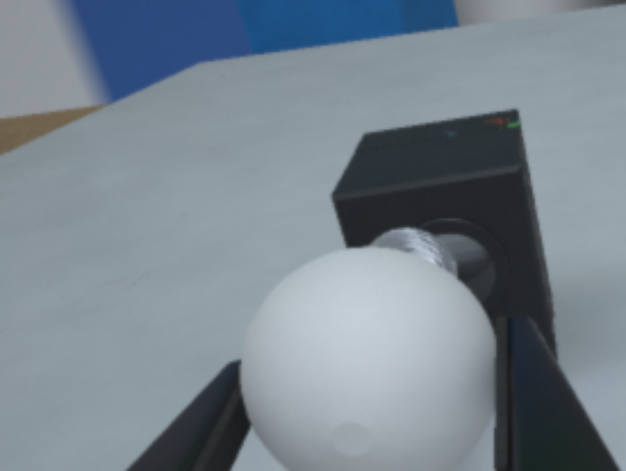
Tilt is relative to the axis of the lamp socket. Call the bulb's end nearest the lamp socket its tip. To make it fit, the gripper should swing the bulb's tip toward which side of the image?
Left
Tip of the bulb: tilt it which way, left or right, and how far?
2° to the left
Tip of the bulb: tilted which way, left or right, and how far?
2° to the right
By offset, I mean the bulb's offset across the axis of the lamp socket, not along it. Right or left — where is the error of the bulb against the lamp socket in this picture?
Left
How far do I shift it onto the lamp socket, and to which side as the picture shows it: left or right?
7.7 mm to the right
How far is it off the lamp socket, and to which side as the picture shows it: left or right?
7.7 mm to the left
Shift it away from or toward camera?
Away
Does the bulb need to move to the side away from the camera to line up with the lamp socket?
Yes
